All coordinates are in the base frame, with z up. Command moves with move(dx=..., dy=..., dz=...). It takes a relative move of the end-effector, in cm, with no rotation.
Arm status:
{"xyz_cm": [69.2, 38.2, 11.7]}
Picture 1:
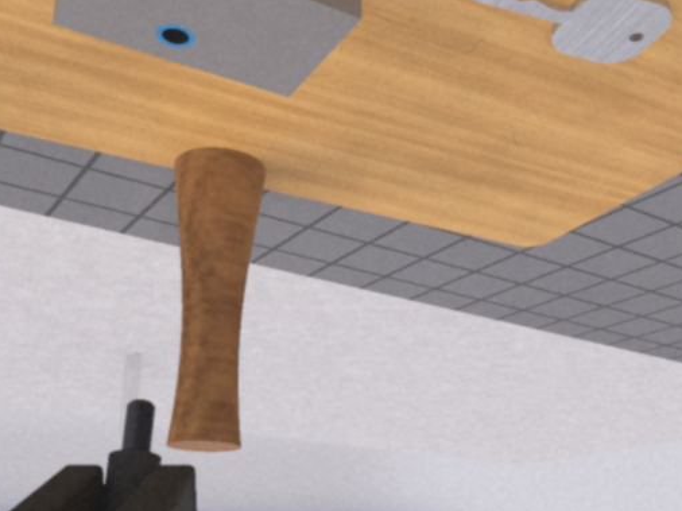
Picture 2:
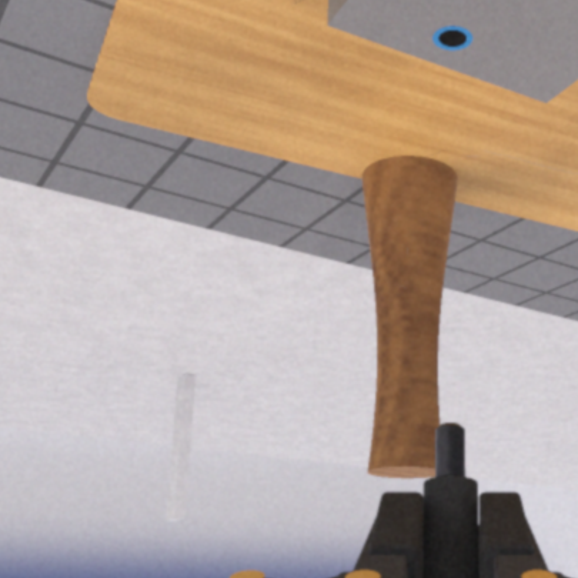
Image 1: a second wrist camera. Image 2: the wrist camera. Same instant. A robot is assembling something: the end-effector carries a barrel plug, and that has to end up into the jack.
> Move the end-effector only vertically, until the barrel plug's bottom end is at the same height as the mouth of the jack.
move(dx=0.0, dy=0.0, dz=-8.4)
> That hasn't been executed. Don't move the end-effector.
move(dx=0.0, dy=0.0, dz=0.0)
